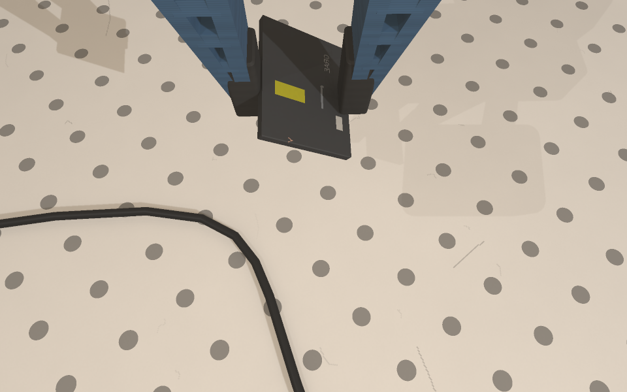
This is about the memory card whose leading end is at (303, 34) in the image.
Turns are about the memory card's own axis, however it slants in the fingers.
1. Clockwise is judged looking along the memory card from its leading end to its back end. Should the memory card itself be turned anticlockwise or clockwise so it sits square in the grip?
Clockwise

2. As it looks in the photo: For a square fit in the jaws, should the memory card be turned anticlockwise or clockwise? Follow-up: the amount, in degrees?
Anticlockwise, 32°
